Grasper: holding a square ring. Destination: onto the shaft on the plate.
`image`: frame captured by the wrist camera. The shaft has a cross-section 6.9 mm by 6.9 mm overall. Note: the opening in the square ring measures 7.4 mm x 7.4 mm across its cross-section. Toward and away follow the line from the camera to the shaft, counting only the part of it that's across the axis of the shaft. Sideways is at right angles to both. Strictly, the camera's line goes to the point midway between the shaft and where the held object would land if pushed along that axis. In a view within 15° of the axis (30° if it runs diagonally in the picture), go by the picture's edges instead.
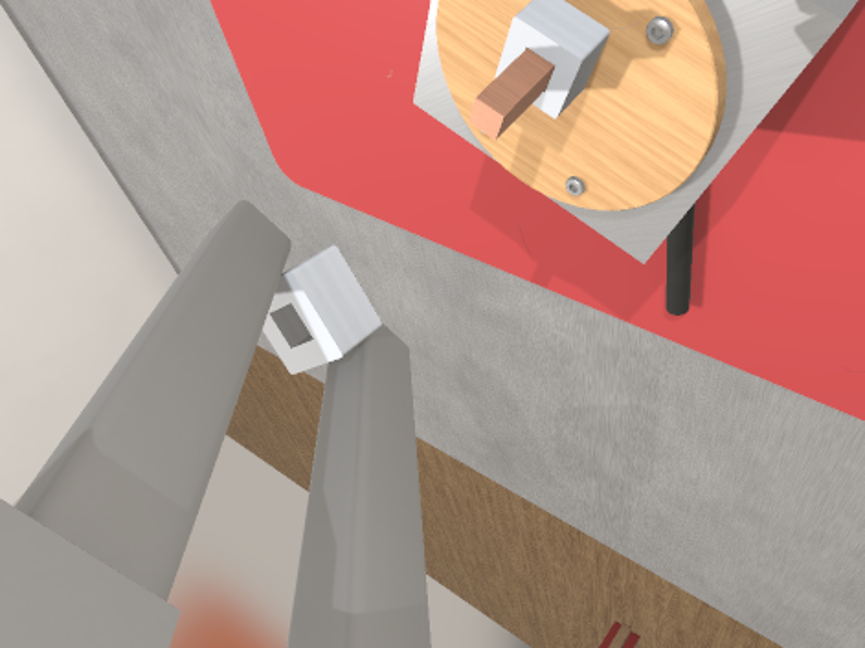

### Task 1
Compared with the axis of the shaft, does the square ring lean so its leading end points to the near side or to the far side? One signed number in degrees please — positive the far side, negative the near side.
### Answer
17

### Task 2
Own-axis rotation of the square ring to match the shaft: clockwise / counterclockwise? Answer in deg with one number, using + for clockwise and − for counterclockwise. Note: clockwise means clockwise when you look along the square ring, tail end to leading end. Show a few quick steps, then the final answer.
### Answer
Across its leading end, its midline runs from (309, 257) to (356, 335)
Matched to the shaft, that would run from (300, 269) to (367, 325)
So it's rolled about 30° clockwise
Final answer: -30

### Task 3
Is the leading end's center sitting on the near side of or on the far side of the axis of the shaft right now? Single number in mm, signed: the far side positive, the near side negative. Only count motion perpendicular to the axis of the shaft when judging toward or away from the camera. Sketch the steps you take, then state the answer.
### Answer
Leading end at (333, 296), shaft at (485, 119)
Gap along the axis ≈ 47.0 mm
Pushed straight on, it lands at (477, 151)
Its miss has a component of 27.6 px to the far side
Scale that way ≈ 3.16 px/mm
Offset = 27.6 / 3.16 = 8.7 mm
Final answer: 8.7

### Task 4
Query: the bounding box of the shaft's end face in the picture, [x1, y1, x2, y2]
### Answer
[468, 97, 503, 140]

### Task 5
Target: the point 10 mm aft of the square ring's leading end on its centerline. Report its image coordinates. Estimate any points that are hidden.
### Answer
(297, 321)

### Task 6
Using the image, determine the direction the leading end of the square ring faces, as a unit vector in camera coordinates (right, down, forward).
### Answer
[0.57, -0.50, 0.65]

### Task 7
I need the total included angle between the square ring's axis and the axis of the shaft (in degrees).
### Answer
19°
